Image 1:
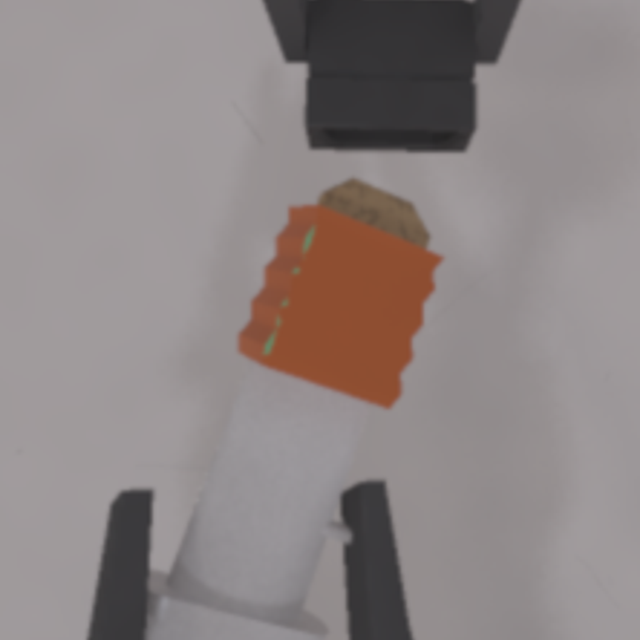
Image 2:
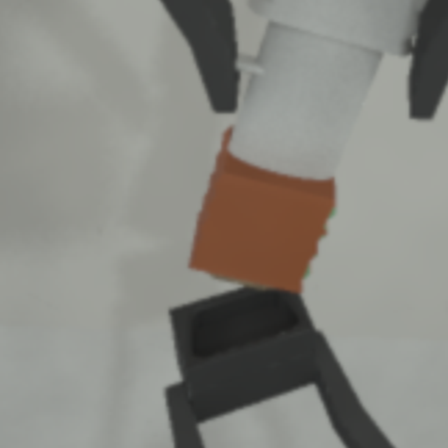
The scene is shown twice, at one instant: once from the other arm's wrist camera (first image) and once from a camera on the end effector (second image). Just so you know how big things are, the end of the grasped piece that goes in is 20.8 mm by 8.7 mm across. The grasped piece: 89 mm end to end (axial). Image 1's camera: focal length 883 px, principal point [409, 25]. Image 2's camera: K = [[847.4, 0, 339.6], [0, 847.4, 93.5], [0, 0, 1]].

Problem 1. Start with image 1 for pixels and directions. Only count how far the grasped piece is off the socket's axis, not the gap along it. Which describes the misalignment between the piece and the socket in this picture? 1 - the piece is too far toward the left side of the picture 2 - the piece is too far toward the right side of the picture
1
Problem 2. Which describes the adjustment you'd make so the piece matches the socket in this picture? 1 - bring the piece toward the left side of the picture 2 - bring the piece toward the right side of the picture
2
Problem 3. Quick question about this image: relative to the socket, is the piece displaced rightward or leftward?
It's displaced leftward.
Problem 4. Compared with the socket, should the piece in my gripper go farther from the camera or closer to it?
It should go closer to the camera.
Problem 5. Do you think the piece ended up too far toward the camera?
No
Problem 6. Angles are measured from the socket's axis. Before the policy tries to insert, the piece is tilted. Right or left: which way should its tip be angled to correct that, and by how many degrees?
Left, 18 degrees
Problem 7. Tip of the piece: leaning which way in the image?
Right
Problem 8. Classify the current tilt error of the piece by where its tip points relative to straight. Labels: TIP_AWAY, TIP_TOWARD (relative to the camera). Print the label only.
TIP_TOWARD
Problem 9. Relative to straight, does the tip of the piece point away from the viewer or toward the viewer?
toward
